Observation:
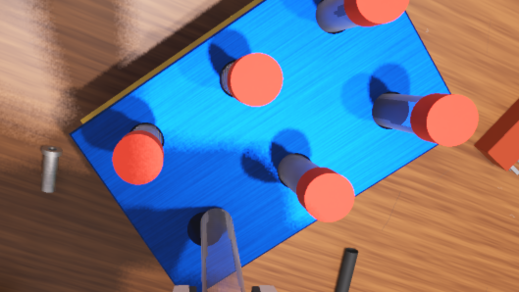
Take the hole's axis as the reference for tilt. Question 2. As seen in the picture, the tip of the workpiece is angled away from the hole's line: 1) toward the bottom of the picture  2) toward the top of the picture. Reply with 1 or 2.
2
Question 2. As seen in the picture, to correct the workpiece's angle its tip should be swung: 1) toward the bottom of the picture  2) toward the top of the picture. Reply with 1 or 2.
1
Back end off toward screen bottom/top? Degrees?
Toward screen bottom, 5°
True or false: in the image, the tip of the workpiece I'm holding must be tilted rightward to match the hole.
False
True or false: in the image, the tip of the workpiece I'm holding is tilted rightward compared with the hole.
True
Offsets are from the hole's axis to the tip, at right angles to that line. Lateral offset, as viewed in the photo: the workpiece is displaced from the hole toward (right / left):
Right
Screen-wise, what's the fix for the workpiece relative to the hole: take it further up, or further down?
Take it further down on the screen.
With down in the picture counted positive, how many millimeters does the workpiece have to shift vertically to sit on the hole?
2.6 mm
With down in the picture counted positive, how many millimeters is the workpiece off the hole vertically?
-2.6 mm
